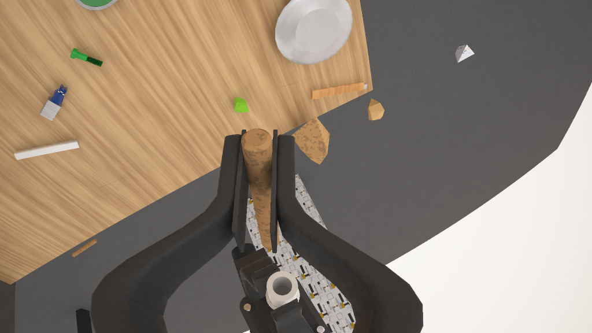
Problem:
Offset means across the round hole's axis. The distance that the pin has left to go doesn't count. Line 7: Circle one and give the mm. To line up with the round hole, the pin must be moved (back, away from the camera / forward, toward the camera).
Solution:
Forward, toward the camera, 13.0 mm
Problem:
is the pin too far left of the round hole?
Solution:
yes
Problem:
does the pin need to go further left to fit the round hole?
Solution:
no
